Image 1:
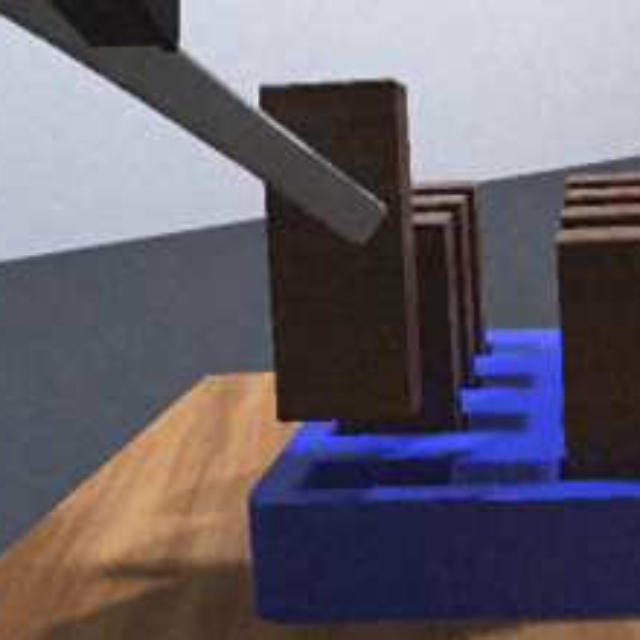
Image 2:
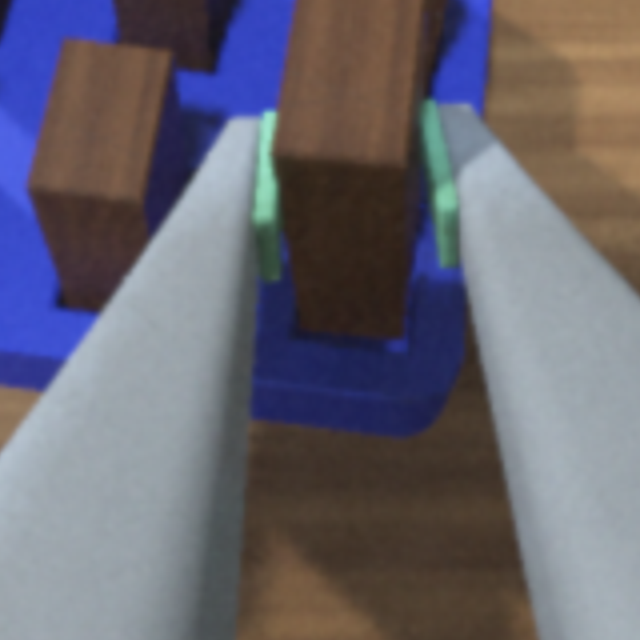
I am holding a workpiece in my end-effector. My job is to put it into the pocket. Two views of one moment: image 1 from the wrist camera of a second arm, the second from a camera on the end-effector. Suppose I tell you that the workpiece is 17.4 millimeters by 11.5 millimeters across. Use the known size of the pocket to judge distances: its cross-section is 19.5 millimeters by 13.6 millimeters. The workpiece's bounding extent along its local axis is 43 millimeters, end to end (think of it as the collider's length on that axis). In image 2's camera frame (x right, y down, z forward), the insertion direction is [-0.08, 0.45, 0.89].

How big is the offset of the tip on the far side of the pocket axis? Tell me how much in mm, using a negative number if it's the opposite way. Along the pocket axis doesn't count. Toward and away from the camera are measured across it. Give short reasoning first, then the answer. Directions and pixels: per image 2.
Image 2: tip at x=362, y=264, pocket at x=359, y=267
Image 1: tip at x=351, y=414, pocket at x=376, y=472
Let g be the gap along the axis, d the offset away from image 2's camera, and s the offset to the right in image 2
s ≈ 0.2 mm
In image 2 it looks 0.4 mm out along the axis: 0.38 g + 0.93 d = 0.4
In image 1 it looks 7.8 mm out along the axis: 0.97 g - 0.06 d - 0.25 s = 7.8
Solving: g = 7.9 mm, d = -2.8 mm
=> -2.8
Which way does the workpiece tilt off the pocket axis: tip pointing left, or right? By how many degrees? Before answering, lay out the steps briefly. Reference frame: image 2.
Tip at x=362, y=264
30 mm back along its center line: x=354, y=142
If it were straight, that would be at x=385, y=145
The difference has a component of 30.6 px left
At about 10.6 px/mm, that's 30.6 / 10.6 = 2.9 mm
Its tail end leans asin(2.9 / 30) = 6° that way, so its tip points right
=> Right, 6°
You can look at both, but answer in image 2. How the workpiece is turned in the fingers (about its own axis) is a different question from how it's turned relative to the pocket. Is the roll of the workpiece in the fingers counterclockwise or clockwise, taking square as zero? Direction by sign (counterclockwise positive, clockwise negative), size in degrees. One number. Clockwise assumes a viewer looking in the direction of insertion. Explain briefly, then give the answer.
Across its tip, its midline runs from x=315, y=259 to x=408, y=269
Square in the fingers, that would run from x=315, y=267 to x=408, y=261
So it's rolled about 10° clockwise
=> -10
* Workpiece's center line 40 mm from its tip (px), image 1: x=335, y=110
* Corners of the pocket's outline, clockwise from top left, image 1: x=313, y=461, x=454, y=456, x=444, y=484, x=294, y=489
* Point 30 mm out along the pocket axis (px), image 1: x=362, y=248
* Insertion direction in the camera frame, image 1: [0.04, 0.98, 0.18]
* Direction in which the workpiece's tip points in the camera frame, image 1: [0.04, 1.00, 0.08]
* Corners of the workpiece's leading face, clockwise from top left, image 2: x=325, y=195, x=415, y=204, x=400, y=337, x=305, y=327
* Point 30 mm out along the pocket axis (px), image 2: x=380, y=156
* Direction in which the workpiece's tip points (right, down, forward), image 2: [0.02, 0.46, 0.89]
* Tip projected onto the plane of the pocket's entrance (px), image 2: x=357, y=289
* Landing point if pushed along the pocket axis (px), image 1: x=355, y=473
